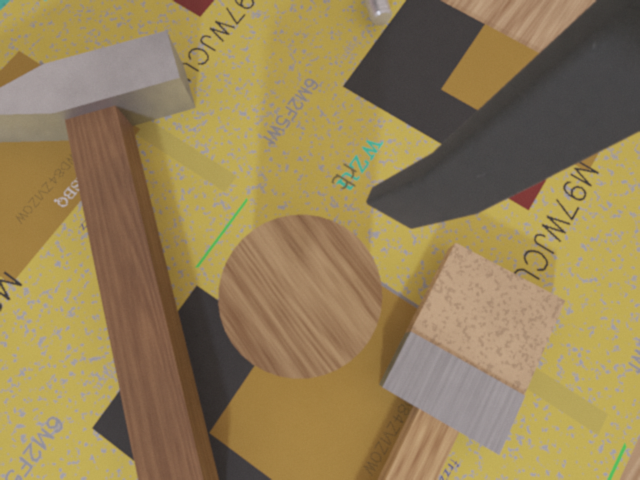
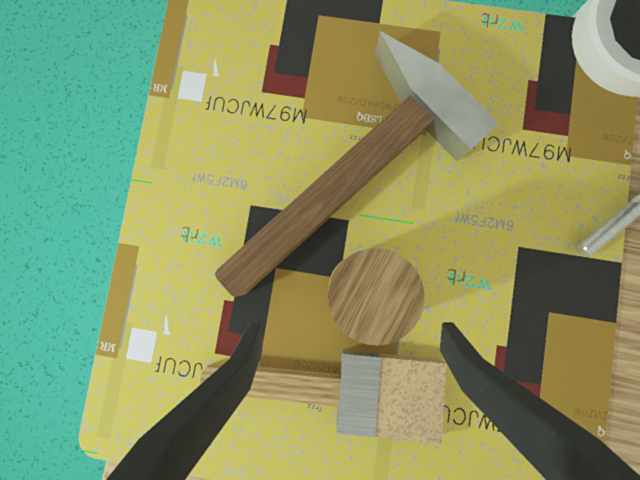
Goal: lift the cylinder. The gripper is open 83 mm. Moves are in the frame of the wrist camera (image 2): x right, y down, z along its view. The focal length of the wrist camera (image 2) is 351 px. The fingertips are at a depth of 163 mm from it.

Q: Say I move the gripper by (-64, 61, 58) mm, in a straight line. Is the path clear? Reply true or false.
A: true

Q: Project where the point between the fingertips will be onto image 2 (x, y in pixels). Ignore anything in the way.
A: (241, 408)

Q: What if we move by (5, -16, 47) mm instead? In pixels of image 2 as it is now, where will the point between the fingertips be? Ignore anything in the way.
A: (352, 289)

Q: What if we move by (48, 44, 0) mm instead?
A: (453, 432)
